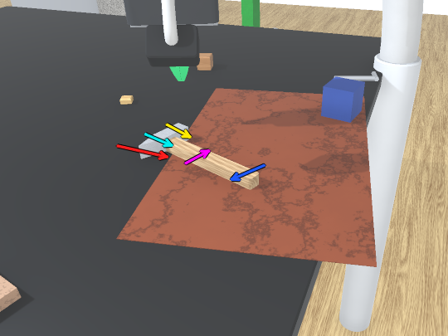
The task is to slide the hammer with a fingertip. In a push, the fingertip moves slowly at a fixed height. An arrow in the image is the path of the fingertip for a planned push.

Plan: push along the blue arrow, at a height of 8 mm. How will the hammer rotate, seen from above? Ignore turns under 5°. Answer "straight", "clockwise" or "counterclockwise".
clockwise

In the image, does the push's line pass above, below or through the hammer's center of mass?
Below it

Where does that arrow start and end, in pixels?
From (264, 165) to (232, 179)
